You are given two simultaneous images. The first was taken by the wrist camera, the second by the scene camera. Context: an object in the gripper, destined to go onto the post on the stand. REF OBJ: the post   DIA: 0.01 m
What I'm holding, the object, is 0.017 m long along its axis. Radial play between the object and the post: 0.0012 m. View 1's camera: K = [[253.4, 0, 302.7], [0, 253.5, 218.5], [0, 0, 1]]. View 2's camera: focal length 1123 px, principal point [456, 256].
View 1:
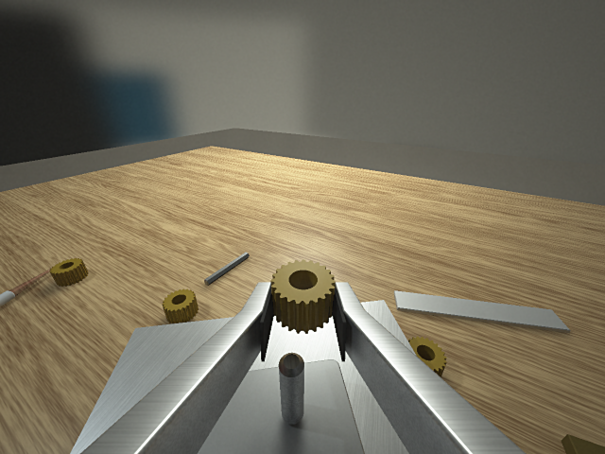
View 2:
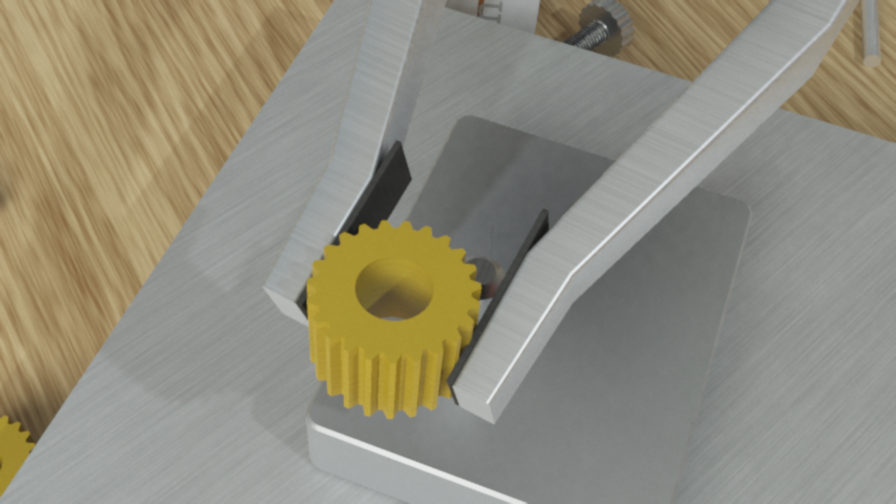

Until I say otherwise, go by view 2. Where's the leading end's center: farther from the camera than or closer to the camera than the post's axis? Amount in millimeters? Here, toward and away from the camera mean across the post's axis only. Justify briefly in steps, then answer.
View 2: leading end at [391, 347], post at [479, 271]
View 1: leading end at [302, 308], post at [291, 361]
Let g be the gap along the axis, d the offset away from view 2's camera, and s the offset to the right in view 2
s ≈ -14.2 mm
In view 2 it looks -14.8 mm out along the axis: 0.58 g + 0.81 d + 0.05 s = -14.8
In view 1 it looks 21.1 mm out along the axis: 0.55 g - 0.77 d - 0.31 s = 21.1
Solving: g = 3.0 mm, d = -19.5 mm
=> 19.5 mm closer

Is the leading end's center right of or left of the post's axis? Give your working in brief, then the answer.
Leading end at [391, 347], post at [479, 271]
Gap along the axis ≈ 3.0 mm
Pushed straight on, it lands at [391, 356]
Its miss has a component of 80.2 px left
Scale that way ≈ 5.66 px/mm
Offset = 80.2 / 5.66 = 14.2 mm
=> left

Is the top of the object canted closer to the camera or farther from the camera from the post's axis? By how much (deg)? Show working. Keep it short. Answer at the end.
If it were straight, the object would be seen about 31° from end-on
It's seen about 33° from end-on
Its top leans 33 - 31 = 2° farther from the camera, so its leading end points closer to the camera
=> 2° farther

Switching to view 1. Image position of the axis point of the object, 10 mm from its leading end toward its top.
[303, 291]

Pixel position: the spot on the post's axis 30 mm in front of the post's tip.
[289, 303]

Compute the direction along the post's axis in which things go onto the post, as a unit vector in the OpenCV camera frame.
[0.00, 0.89, 0.46]

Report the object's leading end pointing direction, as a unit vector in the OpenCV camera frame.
[0.00, 0.88, 0.48]

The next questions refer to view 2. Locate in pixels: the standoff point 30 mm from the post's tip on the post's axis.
[494, 163]

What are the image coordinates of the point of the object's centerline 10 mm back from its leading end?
[393, 314]

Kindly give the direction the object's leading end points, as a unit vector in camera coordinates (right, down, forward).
[-0.07, 0.60, 0.79]

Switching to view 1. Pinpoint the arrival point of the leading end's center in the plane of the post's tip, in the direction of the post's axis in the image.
[302, 312]
